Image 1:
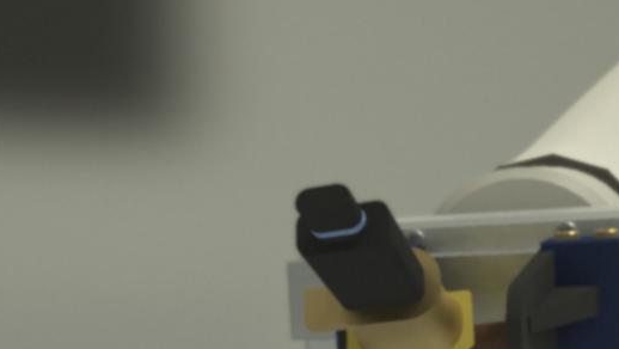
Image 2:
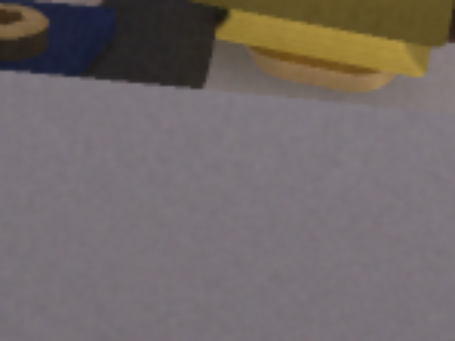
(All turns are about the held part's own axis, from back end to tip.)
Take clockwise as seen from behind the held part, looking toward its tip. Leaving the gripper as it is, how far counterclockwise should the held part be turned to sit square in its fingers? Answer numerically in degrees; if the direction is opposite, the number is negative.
6
